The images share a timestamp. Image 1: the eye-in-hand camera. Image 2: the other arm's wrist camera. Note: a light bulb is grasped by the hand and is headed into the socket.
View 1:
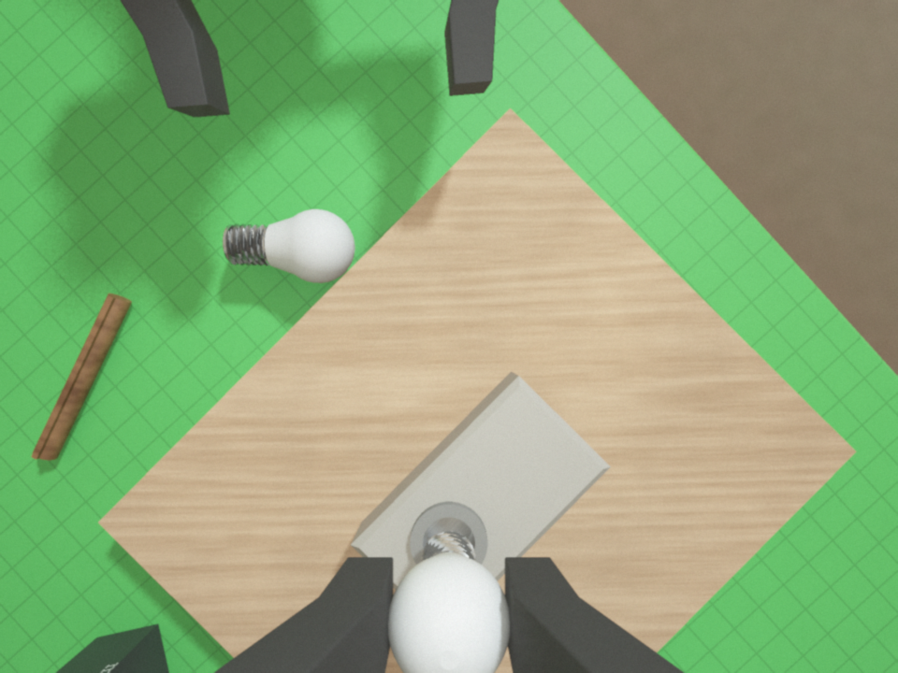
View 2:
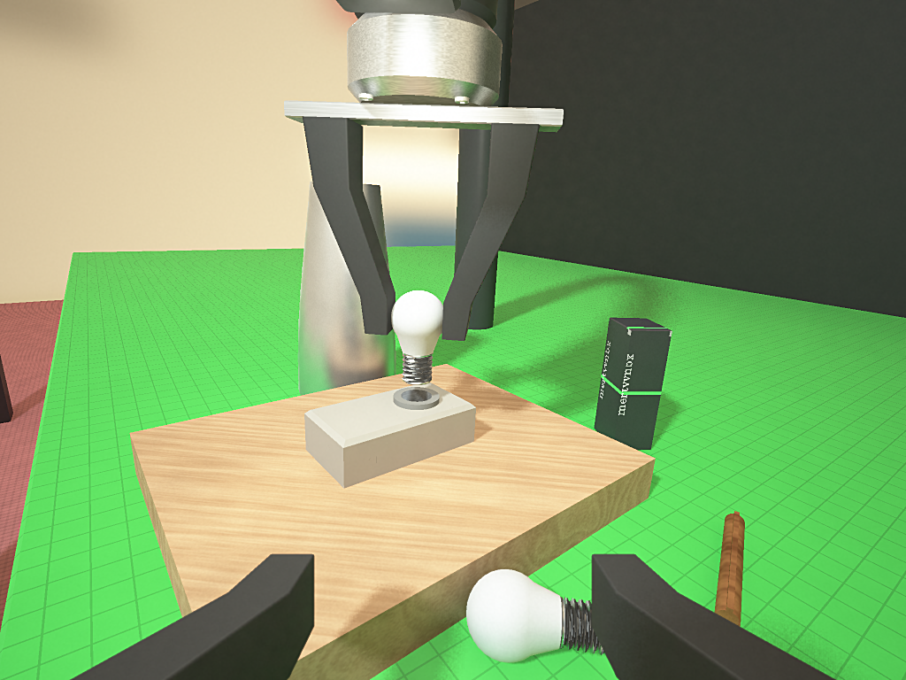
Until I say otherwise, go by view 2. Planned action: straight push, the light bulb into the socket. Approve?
Yes. It's lined up and straight, so slide it straight in.
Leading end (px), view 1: [448, 555]
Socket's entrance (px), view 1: [448, 543]
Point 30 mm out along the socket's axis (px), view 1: [448, 601]
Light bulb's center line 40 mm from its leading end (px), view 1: [449, 654]
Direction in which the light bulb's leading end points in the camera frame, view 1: [0.00, 0.00, 1.00]
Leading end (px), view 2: [417, 380]
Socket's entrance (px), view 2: [416, 395]
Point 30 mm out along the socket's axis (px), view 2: [418, 333]
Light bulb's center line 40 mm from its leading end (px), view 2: [419, 294]
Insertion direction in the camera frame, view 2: [-0.05, 0.96, 0.28]
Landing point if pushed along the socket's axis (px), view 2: [416, 395]
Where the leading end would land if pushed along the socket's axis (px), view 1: [448, 543]
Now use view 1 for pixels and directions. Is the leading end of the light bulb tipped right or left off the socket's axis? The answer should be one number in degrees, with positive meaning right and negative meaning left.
-0.1
